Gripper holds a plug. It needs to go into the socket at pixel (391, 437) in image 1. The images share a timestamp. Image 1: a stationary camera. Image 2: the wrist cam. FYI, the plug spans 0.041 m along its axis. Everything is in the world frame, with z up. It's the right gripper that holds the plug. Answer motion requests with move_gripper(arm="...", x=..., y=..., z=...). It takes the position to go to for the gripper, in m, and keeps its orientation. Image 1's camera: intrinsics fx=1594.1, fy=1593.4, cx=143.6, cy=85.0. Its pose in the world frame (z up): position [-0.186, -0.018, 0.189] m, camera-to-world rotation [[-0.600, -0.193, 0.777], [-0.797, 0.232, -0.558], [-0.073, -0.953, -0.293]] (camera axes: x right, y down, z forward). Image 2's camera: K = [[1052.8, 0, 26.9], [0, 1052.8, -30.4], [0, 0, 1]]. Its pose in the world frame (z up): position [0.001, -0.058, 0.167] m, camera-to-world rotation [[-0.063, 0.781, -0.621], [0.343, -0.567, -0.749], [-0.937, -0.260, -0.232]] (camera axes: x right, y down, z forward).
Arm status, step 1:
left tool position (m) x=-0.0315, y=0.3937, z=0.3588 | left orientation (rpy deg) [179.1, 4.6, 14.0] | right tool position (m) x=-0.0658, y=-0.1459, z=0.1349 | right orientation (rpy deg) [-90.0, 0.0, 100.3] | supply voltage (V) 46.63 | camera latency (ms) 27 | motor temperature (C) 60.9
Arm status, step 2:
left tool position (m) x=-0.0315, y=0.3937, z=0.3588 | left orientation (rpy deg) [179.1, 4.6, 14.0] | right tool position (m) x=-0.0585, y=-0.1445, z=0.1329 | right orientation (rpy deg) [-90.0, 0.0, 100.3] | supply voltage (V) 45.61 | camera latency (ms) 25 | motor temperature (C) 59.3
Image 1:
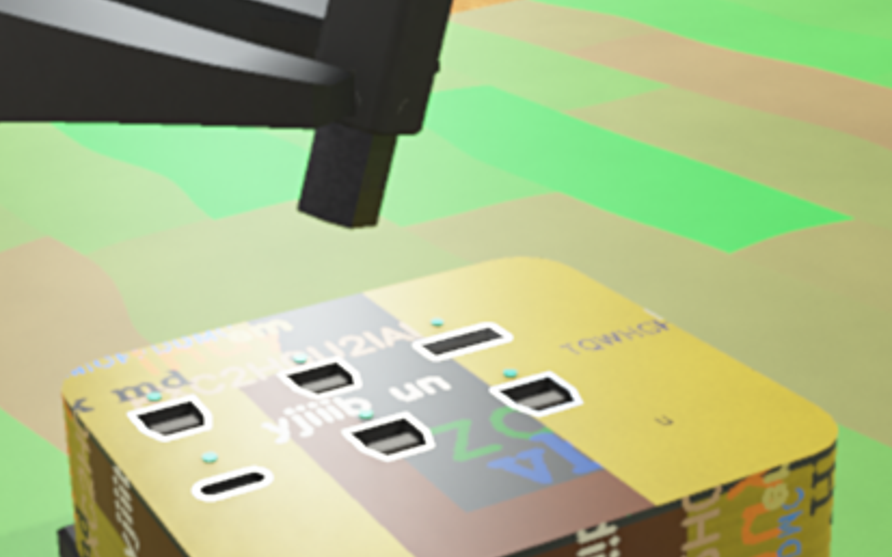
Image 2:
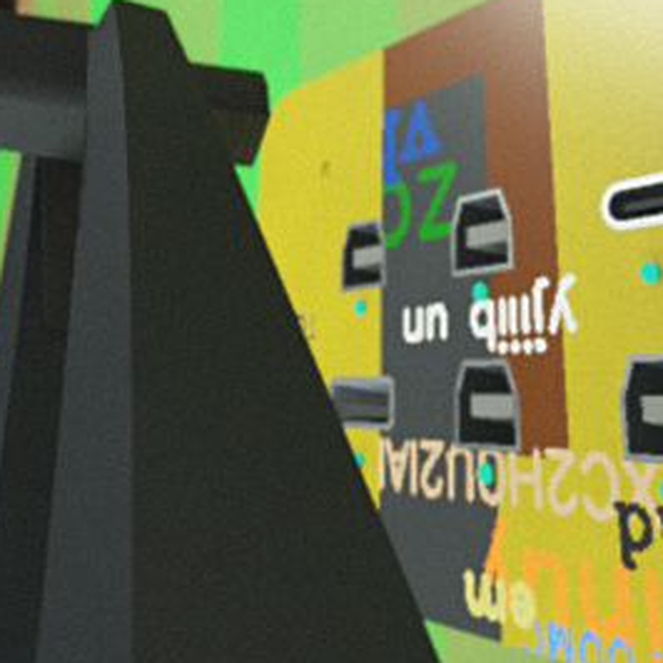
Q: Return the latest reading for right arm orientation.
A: [-90.0, 0.0, 100.3]
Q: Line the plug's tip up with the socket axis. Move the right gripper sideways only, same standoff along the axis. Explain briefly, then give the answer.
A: Now at x=-0.0585, y=-0.1445, z=0.1329
Move by x=0.0017, y=-0.0093, z=0.0000
x: -0.0585 + 0.0017 = -0.0568
y: -0.1445 - 0.0093 = -0.1538
z: 0.1329 + 0.0000 = 0.1329
So: move_gripper(arm="right", x=-0.0568, y=-0.1538, z=0.1329)
